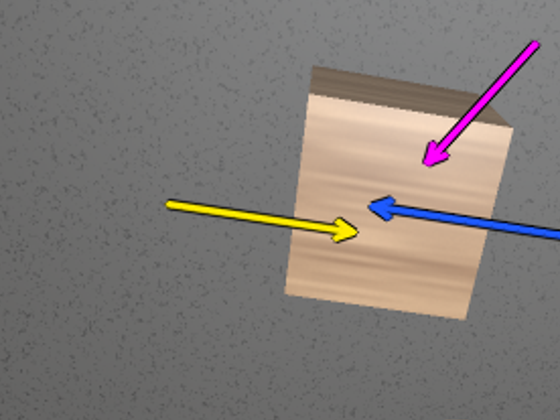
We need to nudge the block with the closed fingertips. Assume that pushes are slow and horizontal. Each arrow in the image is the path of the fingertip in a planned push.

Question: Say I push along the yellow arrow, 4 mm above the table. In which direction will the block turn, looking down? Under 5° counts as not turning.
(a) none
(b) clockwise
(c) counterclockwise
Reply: c
